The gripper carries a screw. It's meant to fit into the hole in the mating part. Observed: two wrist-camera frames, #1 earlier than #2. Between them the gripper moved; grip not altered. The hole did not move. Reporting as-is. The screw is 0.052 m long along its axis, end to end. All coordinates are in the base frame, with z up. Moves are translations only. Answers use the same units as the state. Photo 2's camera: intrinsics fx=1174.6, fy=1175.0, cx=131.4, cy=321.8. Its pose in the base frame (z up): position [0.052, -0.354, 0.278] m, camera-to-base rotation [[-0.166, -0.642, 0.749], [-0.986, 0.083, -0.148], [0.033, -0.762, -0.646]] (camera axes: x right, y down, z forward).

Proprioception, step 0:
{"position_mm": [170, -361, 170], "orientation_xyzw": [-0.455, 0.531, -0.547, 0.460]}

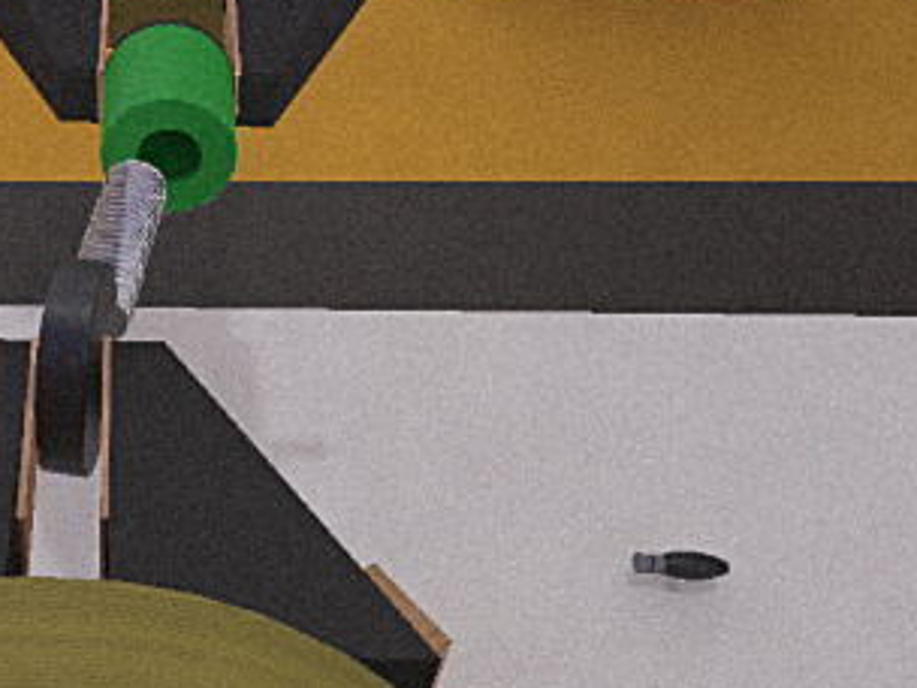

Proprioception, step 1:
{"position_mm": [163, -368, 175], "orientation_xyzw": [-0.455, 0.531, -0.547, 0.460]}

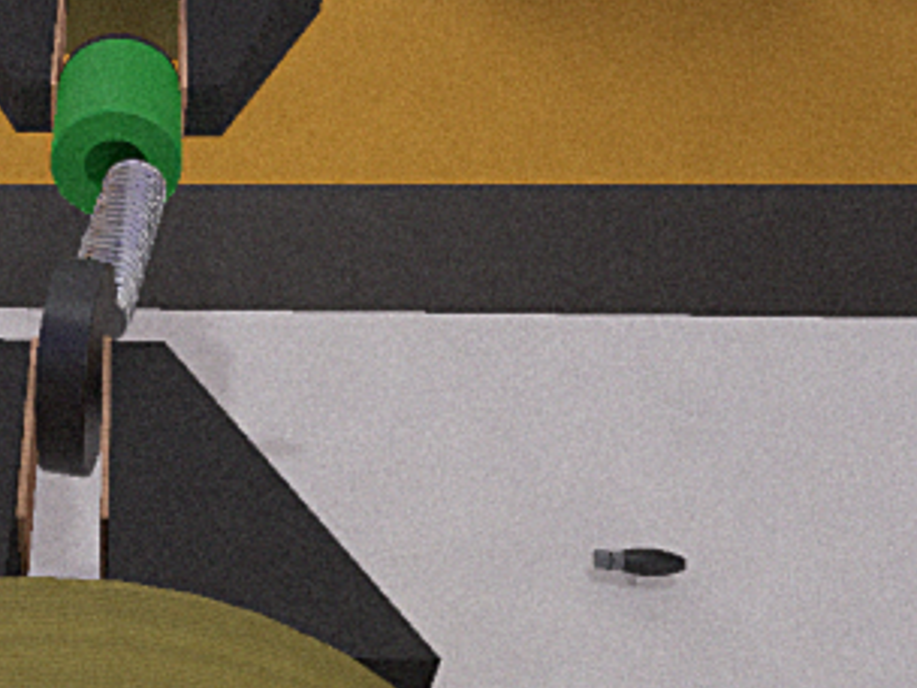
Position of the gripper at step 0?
[170, -361, 170]

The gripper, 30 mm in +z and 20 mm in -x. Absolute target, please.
[143, -368, 205]

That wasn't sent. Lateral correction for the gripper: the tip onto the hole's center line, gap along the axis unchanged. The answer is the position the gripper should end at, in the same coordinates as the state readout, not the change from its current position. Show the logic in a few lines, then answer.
Now at [163, -368, 175]
Move by [1, 3, -5]
x: 163 + 1 = 164
y: -368 + 3 = -365
z: 175 - 5 = 170
=> [164, -365, 170]
